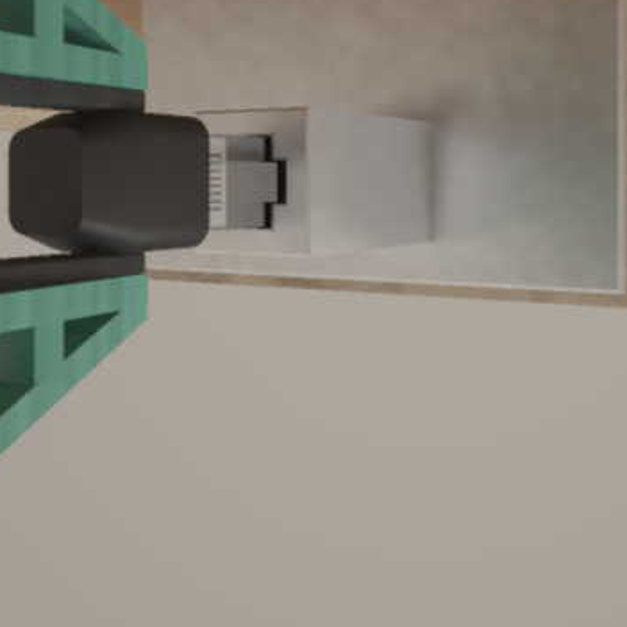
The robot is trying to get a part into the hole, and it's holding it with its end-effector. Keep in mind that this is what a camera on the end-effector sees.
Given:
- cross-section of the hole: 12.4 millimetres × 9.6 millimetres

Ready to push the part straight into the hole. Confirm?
Yes. It's lined up and straight, so guide it straight in.
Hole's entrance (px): (249, 182)
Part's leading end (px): (243, 182)
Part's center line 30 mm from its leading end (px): (60, 182)
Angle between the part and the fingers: 0.1 deg
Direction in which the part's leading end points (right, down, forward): [0.44, 0.00, 0.90]
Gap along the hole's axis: 1 mm
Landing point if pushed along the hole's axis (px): (249, 182)
